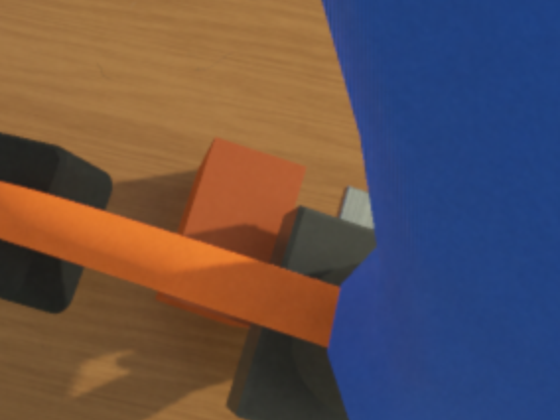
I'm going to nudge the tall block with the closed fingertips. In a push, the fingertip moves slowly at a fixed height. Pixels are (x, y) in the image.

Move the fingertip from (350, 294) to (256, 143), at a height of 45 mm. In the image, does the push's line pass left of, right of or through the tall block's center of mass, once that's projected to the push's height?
Right of it

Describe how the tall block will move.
It slides, and turns counterclockwise by about 35° (seen from above).
